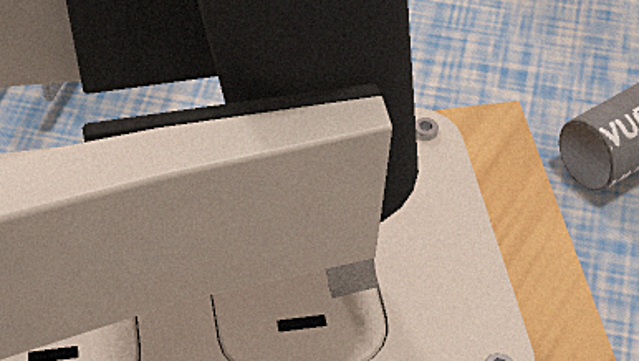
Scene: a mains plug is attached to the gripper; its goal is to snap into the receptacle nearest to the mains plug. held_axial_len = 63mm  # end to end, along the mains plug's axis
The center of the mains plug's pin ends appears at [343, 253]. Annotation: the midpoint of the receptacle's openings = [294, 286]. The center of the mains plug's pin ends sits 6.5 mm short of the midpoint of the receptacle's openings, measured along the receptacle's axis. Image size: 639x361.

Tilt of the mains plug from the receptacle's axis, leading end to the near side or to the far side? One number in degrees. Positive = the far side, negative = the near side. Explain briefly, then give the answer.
If it were straight, the mains plug would be seen about 39° from end-on
It's seen about 36° from end-on
Its rear end leans 39 - 36 = 3° to the near side, so its leading end points to the far side
Answer: +3

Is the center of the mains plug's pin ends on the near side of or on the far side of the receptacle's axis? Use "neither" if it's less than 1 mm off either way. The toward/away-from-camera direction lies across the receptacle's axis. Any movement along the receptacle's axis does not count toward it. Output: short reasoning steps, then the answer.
Leading end at [343, 253], receptacle at [294, 286]
Gap along the axis ≈ 6.5 mm
Pushed straight in, it lands at [340, 281]
Its miss has a component of 7.6 px to the far side
Scale that way ≈ 5.66 px/mm
Offset = 7.6 / 5.66 = 1.3 mm
Answer: Far side

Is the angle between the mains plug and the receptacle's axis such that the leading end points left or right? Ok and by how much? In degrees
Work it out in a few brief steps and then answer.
Leading end at [343, 253]
30 mm back along its center line: [317, 99]
If it were straight, that would be at [358, 89]
The difference has a component of 40.0 px left
At about 8.76 px/mm, that's 40.0 / 8.76 = 4.6 mm
Its rear end leans asin(4.6 / 30) = 9° that way, so its leading end points right
Answer: 9° right
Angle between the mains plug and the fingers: 81°
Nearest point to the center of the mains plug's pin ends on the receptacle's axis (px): [295, 258]
